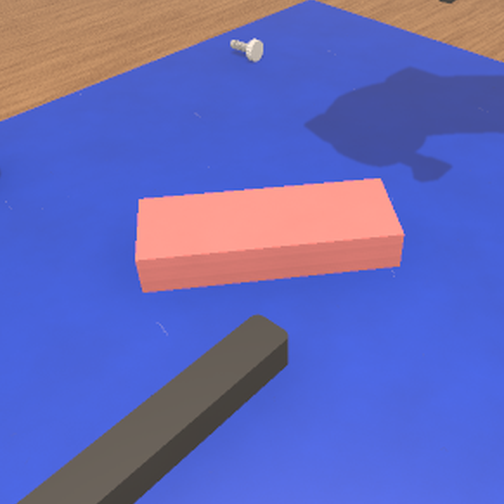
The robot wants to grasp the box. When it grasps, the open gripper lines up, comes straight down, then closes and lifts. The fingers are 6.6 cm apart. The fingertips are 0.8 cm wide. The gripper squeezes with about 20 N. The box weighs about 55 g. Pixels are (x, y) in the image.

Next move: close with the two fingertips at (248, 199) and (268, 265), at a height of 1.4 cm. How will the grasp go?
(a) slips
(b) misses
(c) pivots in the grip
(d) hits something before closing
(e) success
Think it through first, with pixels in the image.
Way in: clear.
The fingers overlap it by 1.1 cm from their tips.
Width at the pads: 5.8 cm
Once gripped, the pads press on it about 5° from head-on.
Weight: about 55 g
Center of mass: (268, 232), 0.6 cm horizontally from the middle of where it's gripped
The pads can hold that.
Answer: e
